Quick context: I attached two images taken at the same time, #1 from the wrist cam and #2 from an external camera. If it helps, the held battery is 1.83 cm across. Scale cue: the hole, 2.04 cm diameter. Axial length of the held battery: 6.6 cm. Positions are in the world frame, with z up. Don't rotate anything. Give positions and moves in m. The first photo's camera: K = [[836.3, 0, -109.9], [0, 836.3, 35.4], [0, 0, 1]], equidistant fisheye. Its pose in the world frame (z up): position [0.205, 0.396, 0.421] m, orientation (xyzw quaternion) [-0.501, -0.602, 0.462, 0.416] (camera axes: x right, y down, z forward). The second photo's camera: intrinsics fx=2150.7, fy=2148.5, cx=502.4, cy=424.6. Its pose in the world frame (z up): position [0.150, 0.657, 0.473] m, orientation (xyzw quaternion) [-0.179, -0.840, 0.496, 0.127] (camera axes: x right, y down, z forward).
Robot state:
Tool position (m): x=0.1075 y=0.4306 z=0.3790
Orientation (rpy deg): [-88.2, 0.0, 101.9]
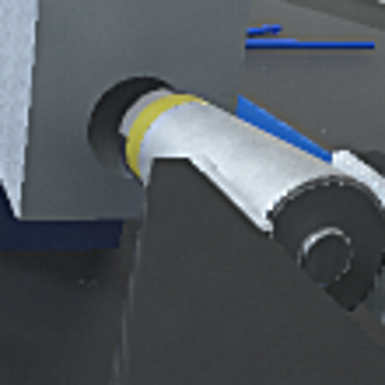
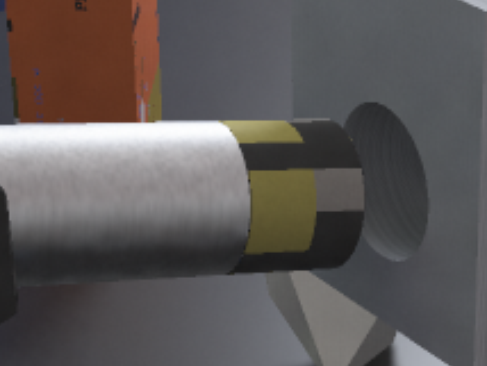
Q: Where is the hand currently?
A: x=0.1075 y=0.4306 z=0.3790
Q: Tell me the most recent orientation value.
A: [-88.2, 0.0, 101.9]
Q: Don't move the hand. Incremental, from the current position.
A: x=0.0000 y=0.0000 z=0.0000
